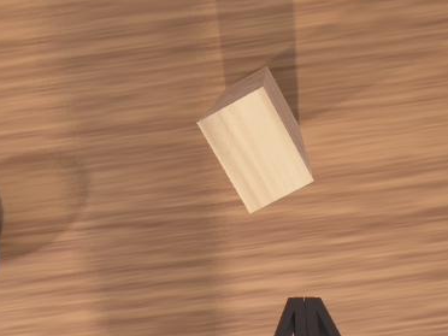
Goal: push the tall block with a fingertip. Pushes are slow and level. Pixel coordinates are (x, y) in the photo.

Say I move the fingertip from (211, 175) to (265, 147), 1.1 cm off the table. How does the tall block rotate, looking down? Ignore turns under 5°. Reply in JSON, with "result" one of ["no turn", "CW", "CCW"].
{"result": "CCW"}
